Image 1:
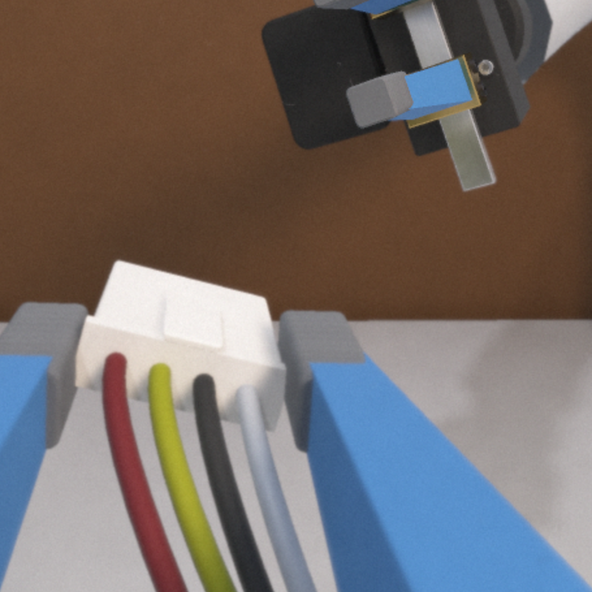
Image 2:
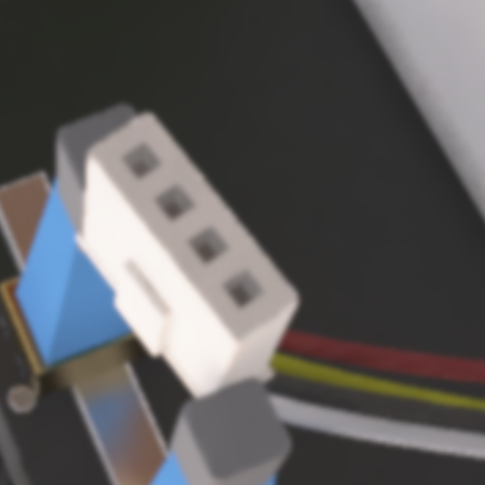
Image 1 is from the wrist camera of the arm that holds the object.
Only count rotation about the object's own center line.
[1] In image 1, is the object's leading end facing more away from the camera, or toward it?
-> away
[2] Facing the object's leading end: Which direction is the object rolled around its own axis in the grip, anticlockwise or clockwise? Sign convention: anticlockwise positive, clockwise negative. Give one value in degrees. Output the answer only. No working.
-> 13
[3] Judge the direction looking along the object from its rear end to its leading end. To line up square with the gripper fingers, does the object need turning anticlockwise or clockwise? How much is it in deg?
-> anticlockwise, 13°
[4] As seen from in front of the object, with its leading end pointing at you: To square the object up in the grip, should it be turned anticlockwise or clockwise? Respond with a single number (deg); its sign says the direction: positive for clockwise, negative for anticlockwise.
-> 13
